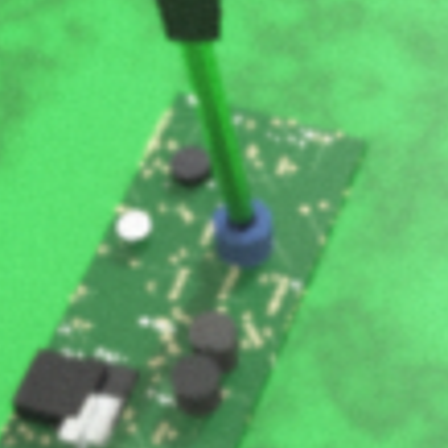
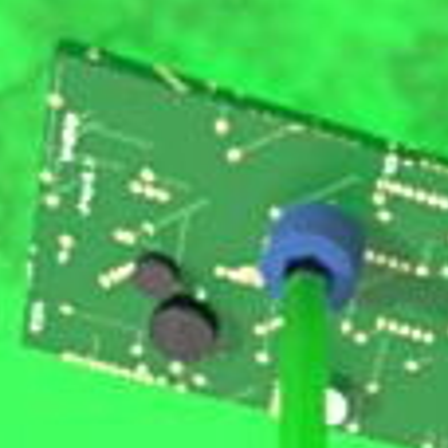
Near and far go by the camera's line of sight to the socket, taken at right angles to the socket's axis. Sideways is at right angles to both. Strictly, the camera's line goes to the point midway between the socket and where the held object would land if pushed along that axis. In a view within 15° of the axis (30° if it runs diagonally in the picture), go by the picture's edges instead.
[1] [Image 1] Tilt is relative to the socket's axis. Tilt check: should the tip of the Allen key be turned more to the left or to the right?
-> left
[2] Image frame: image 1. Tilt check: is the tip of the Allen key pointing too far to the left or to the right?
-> right
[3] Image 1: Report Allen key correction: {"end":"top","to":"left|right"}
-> {"end":"top","to":"right"}
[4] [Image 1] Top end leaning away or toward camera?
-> toward
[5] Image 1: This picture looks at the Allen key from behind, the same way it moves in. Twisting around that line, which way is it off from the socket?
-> Counterclockwise.
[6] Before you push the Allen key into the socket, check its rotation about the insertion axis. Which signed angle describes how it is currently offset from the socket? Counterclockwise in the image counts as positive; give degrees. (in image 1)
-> +20°
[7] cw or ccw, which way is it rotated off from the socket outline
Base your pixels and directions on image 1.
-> ccw
